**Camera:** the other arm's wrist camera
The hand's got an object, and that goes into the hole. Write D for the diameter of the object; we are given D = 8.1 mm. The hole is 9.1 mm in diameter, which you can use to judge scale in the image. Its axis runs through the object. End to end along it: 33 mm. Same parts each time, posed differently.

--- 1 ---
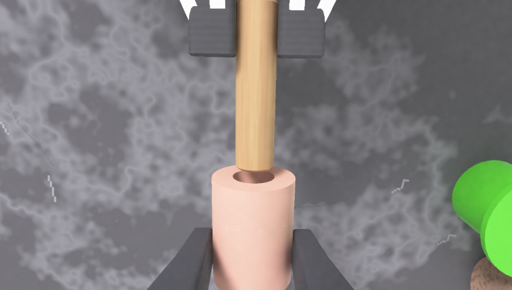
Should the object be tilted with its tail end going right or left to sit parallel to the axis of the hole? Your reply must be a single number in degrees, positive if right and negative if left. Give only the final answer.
0

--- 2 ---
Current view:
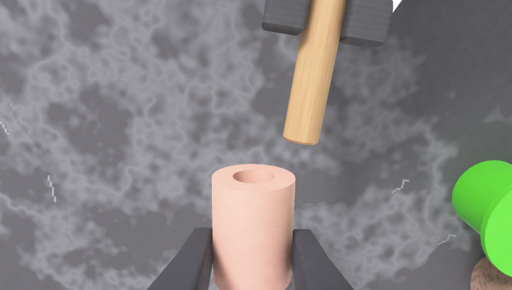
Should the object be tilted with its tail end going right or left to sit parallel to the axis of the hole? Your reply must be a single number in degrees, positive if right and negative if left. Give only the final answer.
-8

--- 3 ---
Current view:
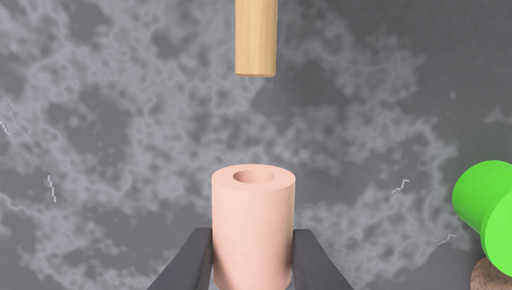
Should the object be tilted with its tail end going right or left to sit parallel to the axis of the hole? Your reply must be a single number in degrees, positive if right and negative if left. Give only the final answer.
0

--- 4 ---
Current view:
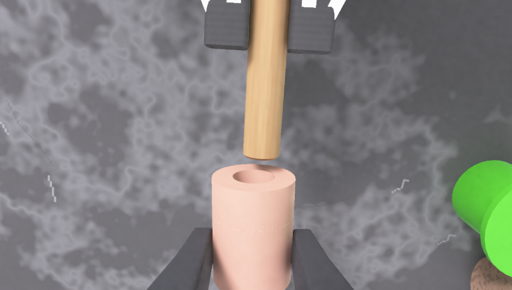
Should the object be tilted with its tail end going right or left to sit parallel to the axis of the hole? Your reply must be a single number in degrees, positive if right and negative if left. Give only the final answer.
-2

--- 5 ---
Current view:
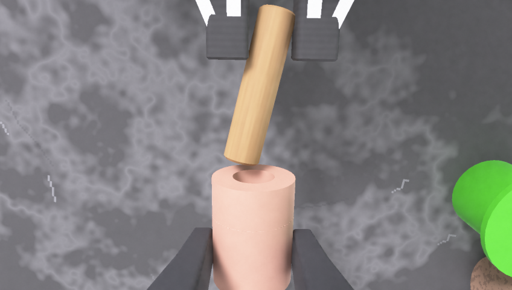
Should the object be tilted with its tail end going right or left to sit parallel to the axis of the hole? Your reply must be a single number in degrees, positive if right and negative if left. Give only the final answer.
-13

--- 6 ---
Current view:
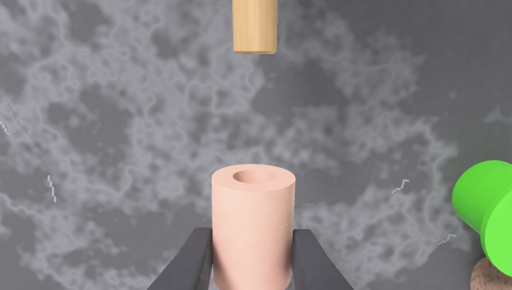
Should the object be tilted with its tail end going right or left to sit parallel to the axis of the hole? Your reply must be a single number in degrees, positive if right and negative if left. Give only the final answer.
1

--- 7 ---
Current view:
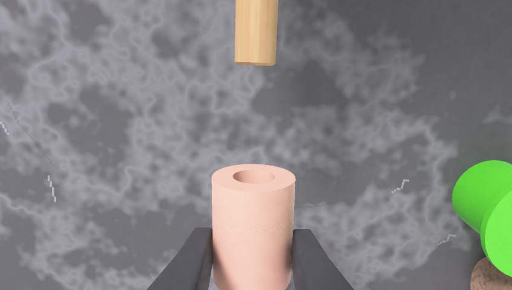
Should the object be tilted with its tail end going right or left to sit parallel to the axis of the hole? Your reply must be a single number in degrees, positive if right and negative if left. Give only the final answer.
-1

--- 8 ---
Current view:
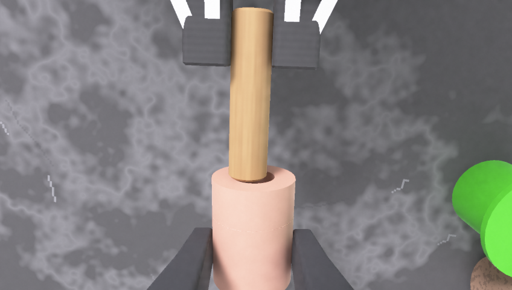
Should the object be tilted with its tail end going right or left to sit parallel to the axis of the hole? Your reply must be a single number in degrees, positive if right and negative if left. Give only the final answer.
-1
